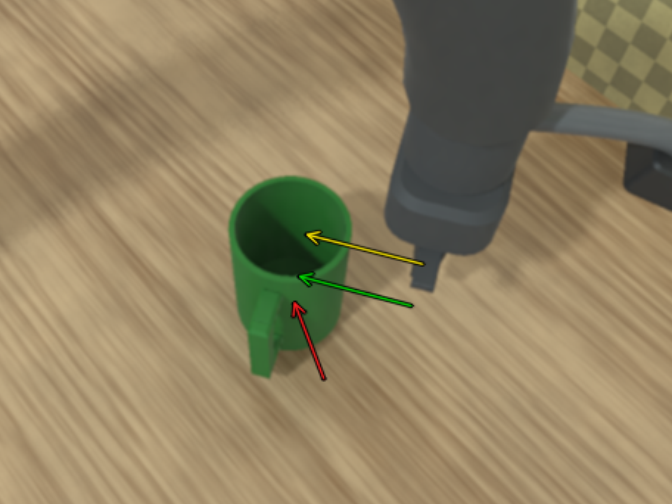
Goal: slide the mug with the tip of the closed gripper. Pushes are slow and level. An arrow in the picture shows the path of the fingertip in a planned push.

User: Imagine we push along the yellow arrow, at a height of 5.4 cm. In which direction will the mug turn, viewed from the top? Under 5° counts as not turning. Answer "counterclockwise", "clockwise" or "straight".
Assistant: counterclockwise
